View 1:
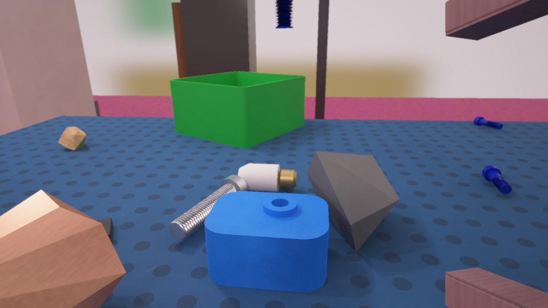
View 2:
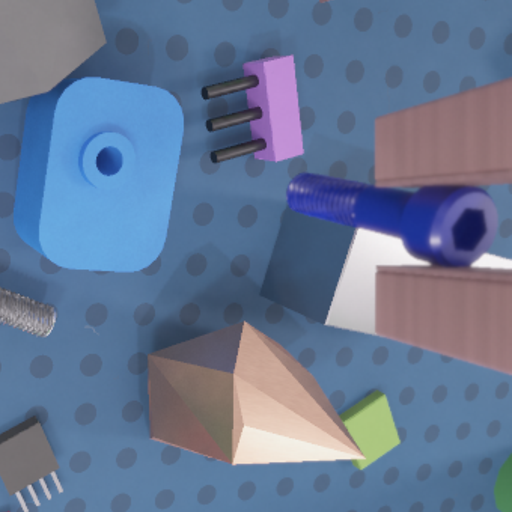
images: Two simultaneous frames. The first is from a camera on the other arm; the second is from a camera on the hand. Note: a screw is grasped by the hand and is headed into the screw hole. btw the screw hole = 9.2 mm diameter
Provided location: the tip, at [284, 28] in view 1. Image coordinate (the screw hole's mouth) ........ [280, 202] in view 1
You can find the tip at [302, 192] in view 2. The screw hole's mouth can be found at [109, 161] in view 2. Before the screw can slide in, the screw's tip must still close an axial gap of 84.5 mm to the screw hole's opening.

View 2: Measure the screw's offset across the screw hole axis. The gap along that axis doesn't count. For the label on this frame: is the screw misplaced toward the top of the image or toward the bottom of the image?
Top
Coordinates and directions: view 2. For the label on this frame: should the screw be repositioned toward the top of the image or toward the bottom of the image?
Bottom
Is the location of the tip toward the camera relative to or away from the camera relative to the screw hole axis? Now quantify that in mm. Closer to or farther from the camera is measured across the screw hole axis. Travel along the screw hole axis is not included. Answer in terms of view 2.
Away, 2 mm
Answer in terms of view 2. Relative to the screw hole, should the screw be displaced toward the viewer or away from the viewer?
Toward the viewer
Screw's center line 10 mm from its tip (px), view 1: [284, 2]
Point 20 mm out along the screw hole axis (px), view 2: [138, 167]
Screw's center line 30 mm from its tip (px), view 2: [439, 223]
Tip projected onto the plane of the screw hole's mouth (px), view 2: [117, 154]
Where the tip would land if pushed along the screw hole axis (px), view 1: [284, 204]
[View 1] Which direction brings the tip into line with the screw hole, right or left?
Left
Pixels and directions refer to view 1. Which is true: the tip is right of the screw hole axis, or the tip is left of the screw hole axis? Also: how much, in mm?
Right, 2 mm
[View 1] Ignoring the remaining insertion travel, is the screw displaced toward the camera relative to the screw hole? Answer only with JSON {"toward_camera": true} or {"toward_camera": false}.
{"toward_camera": true}
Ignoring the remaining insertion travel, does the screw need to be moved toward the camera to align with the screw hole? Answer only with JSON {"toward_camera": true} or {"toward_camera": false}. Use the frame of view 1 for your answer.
{"toward_camera": false}
